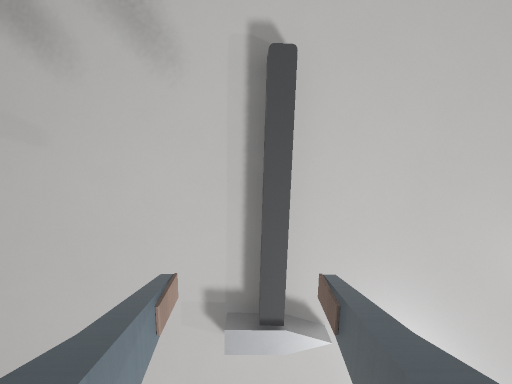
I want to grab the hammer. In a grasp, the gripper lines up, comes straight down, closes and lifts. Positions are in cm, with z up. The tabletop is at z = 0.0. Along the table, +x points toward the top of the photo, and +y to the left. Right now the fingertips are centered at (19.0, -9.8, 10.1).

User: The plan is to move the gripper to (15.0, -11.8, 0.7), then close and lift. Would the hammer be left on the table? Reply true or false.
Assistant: false

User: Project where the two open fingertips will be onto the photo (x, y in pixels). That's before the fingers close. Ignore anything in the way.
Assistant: (236, 270) and (311, 270)

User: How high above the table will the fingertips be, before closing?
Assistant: 0.7 cm

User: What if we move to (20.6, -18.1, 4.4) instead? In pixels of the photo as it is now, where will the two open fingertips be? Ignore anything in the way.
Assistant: (330, 215) and (424, 215)

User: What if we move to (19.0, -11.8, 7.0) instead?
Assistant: (230, 255) and (339, 255)

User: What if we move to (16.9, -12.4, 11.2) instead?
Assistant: (238, 344) and (385, 344)

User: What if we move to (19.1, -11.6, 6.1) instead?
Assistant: (227, 246) and (331, 247)

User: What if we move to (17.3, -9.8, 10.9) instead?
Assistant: (175, 331) and (320, 331)

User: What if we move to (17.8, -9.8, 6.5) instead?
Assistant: (196, 272) and (301, 272)

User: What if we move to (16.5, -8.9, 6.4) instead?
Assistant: (182, 291) and (286, 291)

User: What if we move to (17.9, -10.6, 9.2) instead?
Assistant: (201, 296) and (328, 296)
